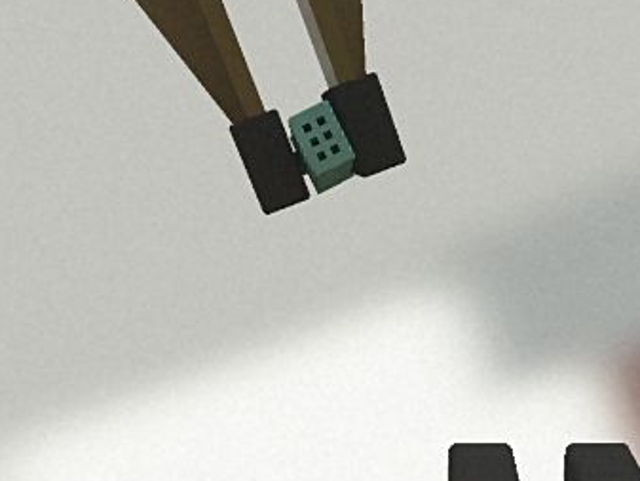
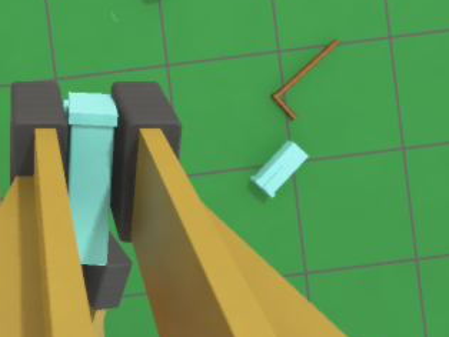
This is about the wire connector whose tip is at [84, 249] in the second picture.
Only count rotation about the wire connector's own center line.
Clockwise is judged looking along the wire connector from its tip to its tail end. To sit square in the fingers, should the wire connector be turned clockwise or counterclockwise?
Clockwise
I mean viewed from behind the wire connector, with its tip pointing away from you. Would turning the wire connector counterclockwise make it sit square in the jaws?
Yes
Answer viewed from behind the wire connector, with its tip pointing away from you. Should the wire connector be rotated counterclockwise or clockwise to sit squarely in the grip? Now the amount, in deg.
6° counterclockwise
